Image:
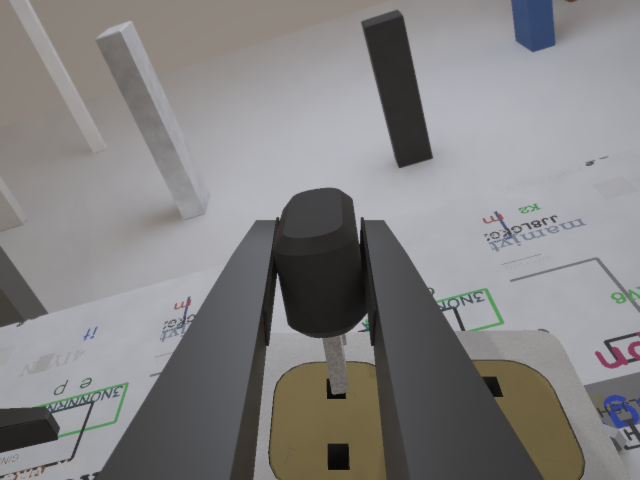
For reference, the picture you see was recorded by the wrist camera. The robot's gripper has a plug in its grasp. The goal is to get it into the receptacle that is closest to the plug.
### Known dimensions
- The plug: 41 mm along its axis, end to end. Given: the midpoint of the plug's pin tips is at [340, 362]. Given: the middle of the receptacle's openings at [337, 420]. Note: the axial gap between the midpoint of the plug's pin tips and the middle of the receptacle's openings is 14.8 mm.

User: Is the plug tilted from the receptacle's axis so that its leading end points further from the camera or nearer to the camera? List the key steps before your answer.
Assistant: Leading end at [340, 362]
30 mm back along its center line: [321, 253]
If it were straight, that would be at [340, 266]
The difference has a component of 16.3 px further from the camera
At about 2.43 px/mm, that's 16.3 / 2.43 = 6.7 mm
Its rear end leans asin(6.7 / 30) = 13° that way, so its leading end points nearer to the camera
Answer: nearer
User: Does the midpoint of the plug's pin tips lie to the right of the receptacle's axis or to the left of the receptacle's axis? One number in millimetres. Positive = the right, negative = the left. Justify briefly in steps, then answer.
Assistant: Leading end at [340, 362], receptacle at [337, 420]
Gap along the axis ≈ 14.8 mm
Pushed straight in, it lands at [339, 402]
Its miss has a component of 2.6 px to the right
Scale that way ≈ 3.77 px/mm
Offset = 2.6 / 3.77 = 0.7 mm
Answer: +0.7
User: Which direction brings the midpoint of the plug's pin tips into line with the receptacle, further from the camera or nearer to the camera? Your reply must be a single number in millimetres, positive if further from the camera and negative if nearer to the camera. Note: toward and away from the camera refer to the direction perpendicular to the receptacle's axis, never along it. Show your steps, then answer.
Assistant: Leading end at [340, 362], receptacle at [337, 420]
Gap along the axis ≈ 14.8 mm
Pushed straight in, it lands at [339, 402]
Its miss has a component of 17.7 px further from the camera
Scale that way ≈ 2.98 px/mm
Offset = 17.7 / 2.98 = 5.9 mm
Answer: -5.9
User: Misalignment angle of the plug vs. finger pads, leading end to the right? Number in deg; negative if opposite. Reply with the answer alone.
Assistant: +9
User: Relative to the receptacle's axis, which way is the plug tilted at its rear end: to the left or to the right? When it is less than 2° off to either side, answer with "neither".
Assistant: left
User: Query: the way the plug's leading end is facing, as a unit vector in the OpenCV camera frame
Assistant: [0.16, 0.93, 0.32]
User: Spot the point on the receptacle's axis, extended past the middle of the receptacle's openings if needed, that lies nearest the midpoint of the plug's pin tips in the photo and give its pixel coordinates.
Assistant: [337, 379]
